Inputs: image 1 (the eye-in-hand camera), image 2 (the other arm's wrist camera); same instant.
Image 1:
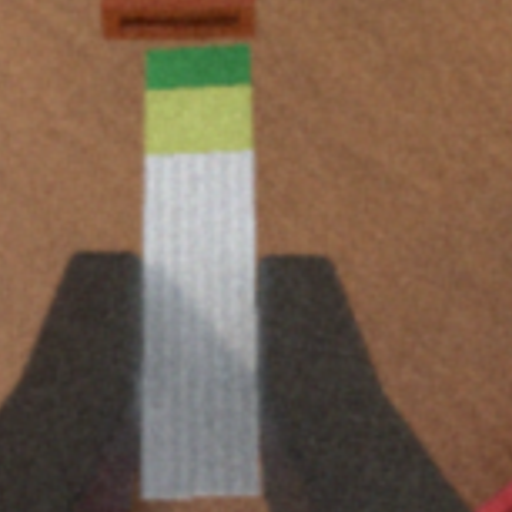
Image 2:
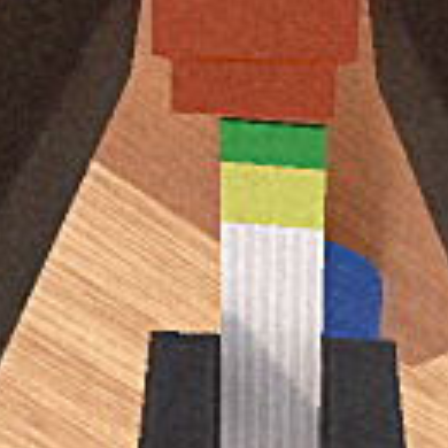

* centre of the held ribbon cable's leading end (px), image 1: (198, 48)
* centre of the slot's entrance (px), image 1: (178, 23)
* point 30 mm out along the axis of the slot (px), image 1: (173, 358)
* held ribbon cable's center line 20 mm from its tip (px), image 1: (199, 267)
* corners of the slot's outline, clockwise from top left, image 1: (119, 18), (237, 17), (237, 28), (120, 30)
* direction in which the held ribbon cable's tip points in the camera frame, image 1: [0.05, -0.87, 0.49]
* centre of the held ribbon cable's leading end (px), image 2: (272, 122)
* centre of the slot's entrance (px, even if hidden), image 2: (252, 97)
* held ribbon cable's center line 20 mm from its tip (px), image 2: (270, 319)
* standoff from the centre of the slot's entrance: 2 mm
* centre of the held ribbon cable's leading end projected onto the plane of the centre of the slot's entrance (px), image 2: (273, 98)
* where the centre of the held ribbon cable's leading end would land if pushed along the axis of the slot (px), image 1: (198, 24)
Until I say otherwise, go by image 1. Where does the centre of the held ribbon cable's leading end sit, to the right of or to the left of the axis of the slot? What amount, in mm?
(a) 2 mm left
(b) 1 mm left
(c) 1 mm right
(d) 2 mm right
d
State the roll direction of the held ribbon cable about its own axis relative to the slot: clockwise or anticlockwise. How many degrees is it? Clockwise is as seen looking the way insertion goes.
4.5° anticlockwise
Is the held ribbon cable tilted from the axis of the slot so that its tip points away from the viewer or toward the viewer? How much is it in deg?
0.0°
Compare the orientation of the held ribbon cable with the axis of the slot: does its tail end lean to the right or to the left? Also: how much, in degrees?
0.6° right
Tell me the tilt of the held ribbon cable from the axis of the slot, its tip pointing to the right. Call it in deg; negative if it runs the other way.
-0.6
